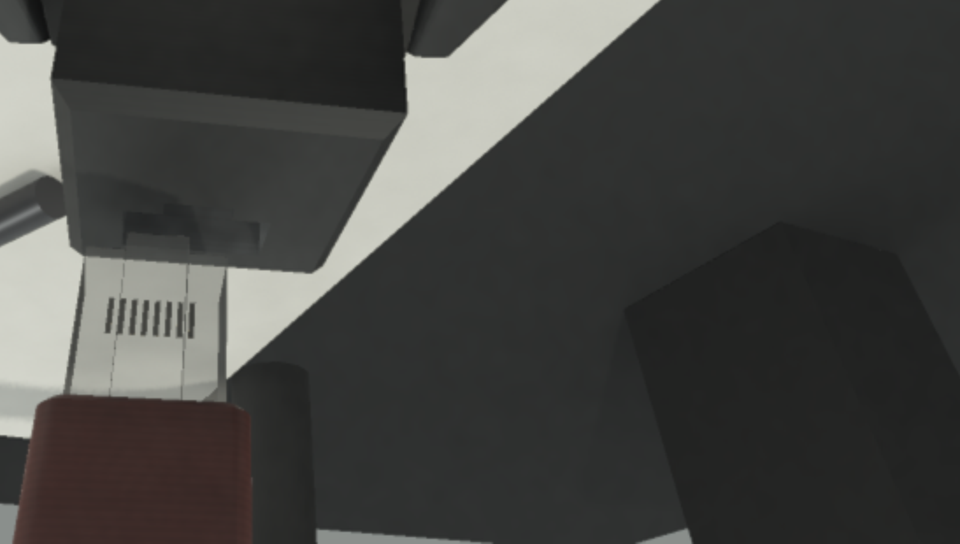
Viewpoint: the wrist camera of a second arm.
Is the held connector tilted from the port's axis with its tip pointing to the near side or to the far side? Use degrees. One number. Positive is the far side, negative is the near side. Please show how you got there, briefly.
If it were straight, the held connector would be seen about 70° from end-on
It's seen about 54° from end-on
Its tail end leans 70 - 54 = 16° to the near side, so its tip points to the far side
Answer: +16
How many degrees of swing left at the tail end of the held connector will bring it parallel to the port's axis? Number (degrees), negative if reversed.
+1
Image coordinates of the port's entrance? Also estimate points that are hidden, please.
(194, 234)
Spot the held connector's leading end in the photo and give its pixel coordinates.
(154, 273)
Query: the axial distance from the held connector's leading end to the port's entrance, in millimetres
3.3 mm
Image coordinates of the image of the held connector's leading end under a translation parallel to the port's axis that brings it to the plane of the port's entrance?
(158, 236)
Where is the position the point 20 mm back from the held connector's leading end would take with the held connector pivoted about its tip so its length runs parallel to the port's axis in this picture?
(130, 532)
